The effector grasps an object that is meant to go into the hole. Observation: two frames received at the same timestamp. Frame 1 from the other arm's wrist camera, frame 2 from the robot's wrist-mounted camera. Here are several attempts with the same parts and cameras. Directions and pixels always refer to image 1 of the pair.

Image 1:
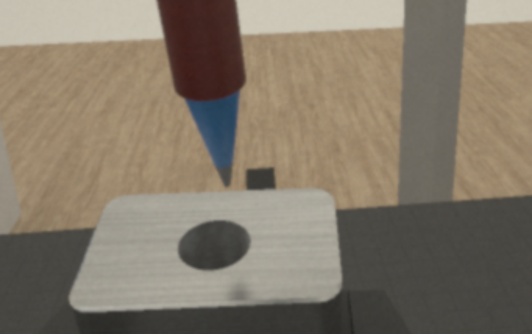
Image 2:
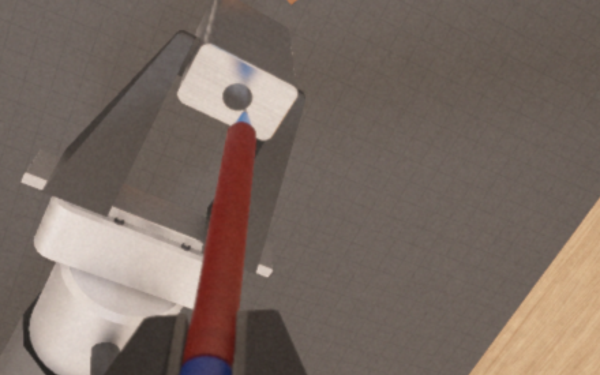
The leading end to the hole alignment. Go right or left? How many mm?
3 mm left
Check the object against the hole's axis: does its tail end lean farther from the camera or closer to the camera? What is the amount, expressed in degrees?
1° closer
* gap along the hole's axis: 11 mm

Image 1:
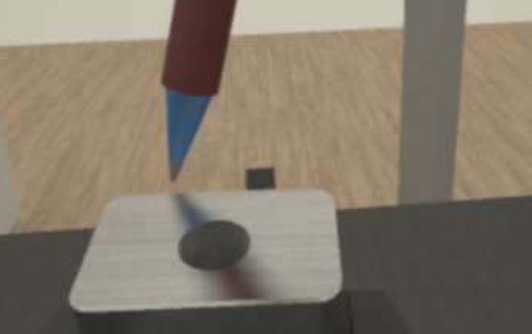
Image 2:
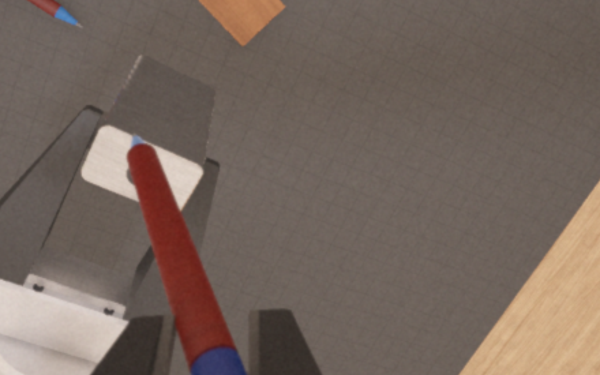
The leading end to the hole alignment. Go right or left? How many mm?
5 mm right
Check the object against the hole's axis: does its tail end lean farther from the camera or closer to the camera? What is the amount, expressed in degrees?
9° farther
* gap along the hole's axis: 1 mm

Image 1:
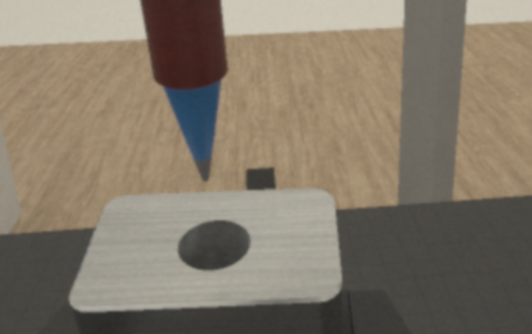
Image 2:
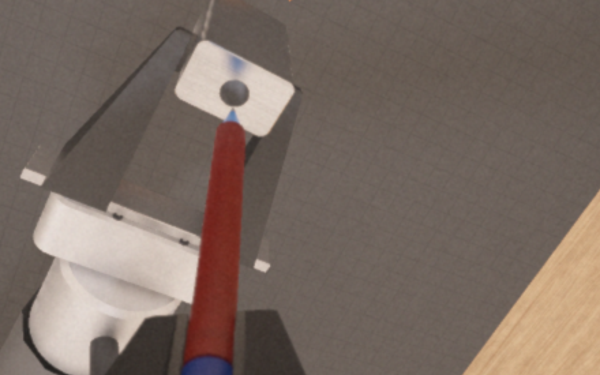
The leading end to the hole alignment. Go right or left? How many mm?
0 mm
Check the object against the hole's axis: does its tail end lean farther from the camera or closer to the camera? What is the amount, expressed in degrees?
0°
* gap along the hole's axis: 13 mm

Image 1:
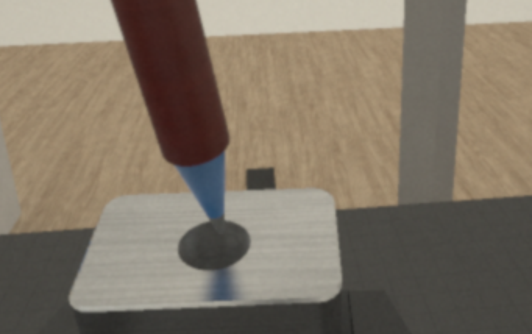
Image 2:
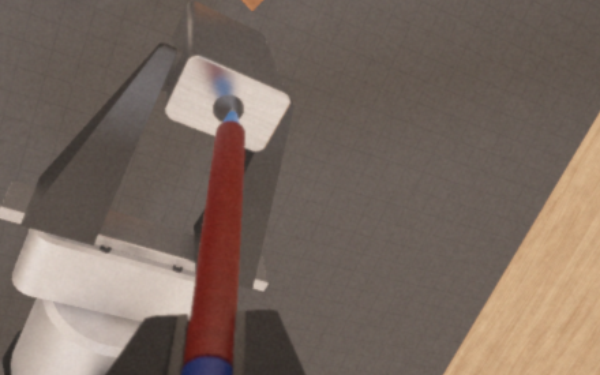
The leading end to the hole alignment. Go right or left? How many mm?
1 mm left
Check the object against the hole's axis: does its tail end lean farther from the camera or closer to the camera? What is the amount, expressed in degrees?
3° closer
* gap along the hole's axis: 1 mm

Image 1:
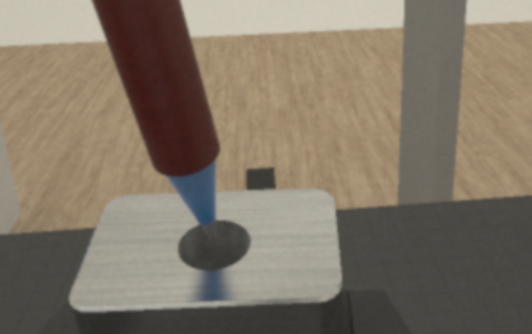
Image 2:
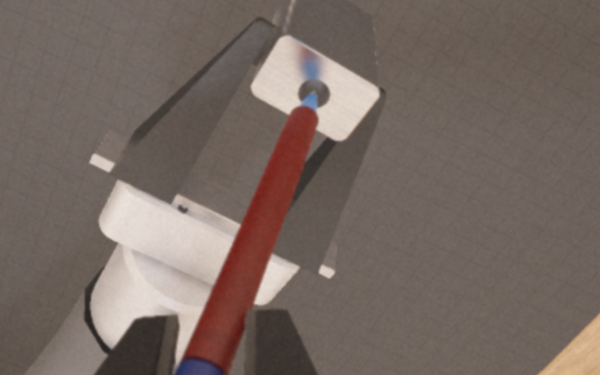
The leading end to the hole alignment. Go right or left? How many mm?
0 mm
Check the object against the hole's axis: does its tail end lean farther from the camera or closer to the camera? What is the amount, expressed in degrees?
5° closer
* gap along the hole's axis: 0 mm

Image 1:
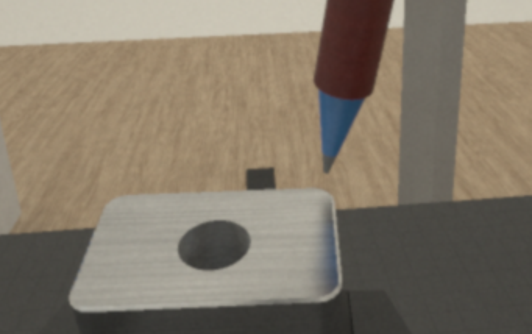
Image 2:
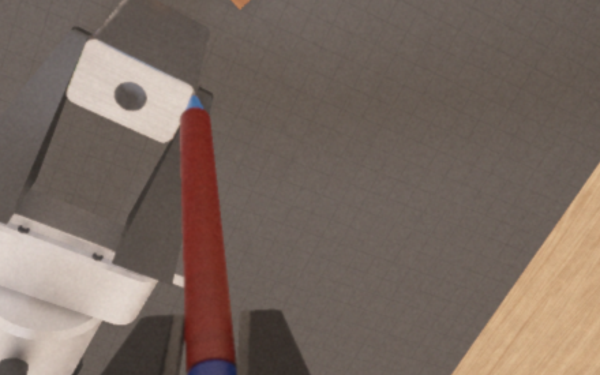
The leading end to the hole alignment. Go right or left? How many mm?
20 mm left
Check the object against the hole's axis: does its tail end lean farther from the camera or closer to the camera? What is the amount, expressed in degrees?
2° closer
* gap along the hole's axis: 3 mm
